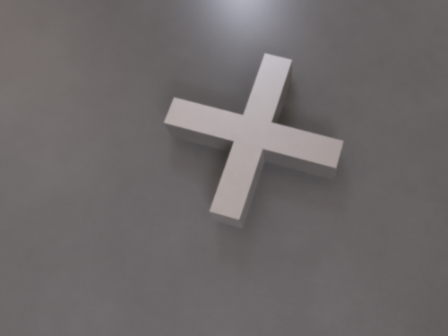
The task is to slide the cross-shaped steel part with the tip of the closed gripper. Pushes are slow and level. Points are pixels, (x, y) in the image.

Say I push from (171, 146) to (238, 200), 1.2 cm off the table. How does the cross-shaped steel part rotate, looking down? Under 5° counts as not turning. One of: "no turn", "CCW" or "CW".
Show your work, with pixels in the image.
In the image, it goes mostly right.
The center of mass is at (254, 138).
The push's line passes below the center of mass.
Pushing right, below the center of mass, turns it counterclockwise.
Answer: CCW
